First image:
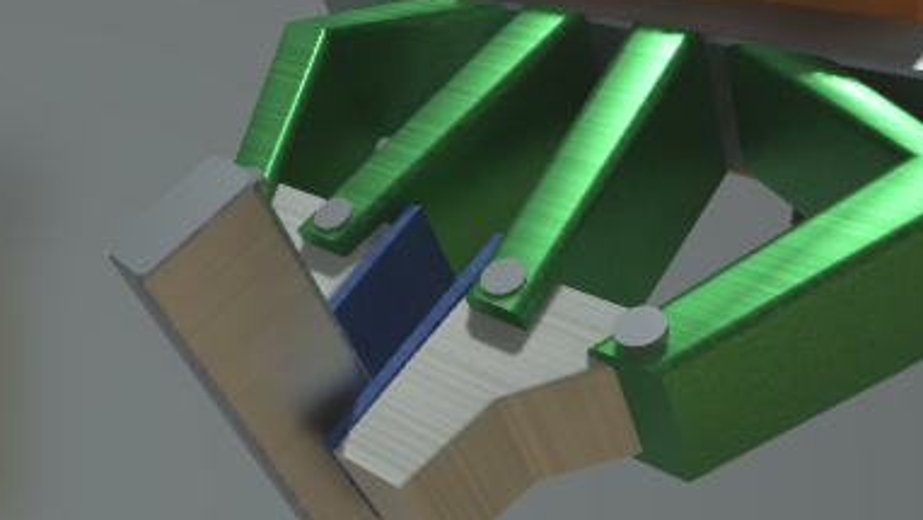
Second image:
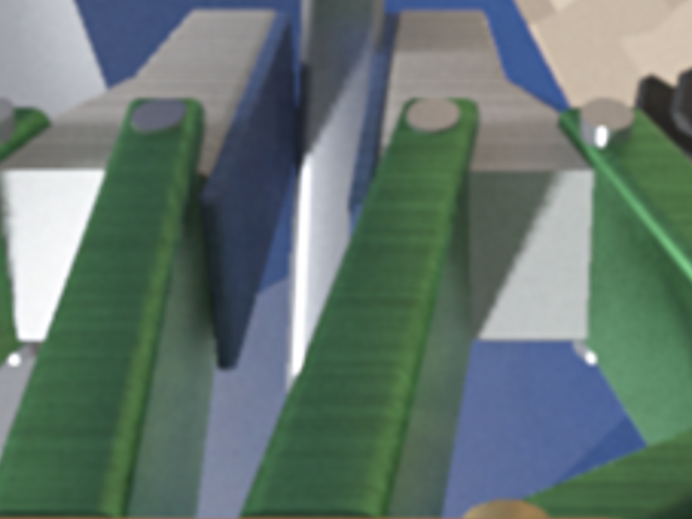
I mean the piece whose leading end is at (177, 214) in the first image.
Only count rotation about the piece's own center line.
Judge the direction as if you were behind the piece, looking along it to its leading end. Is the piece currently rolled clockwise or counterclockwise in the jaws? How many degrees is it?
counterclockwise, 9°
